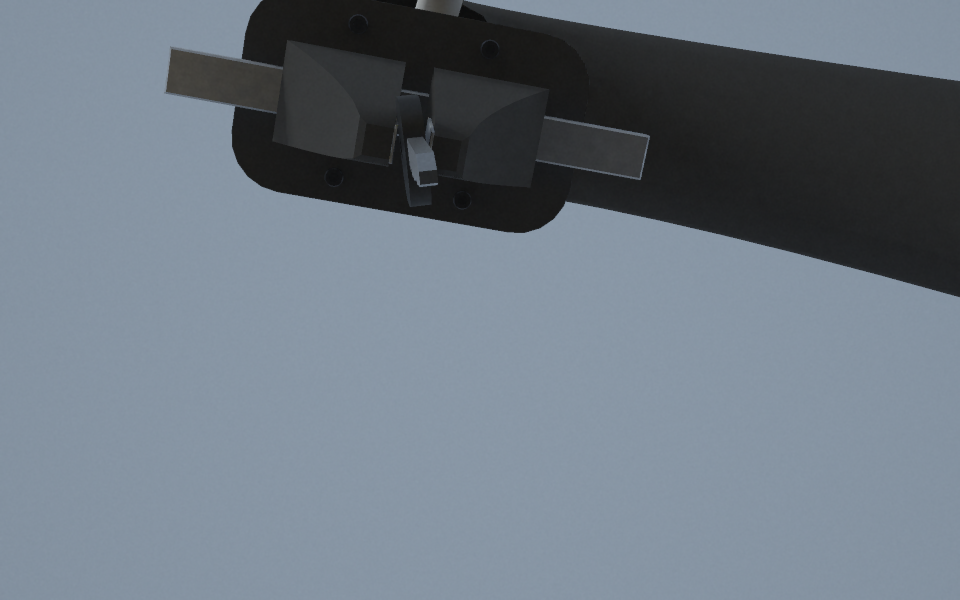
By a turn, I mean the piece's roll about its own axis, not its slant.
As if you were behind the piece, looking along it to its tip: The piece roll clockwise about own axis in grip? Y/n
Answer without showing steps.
yes

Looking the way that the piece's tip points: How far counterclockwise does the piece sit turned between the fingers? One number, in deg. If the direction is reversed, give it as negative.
-16
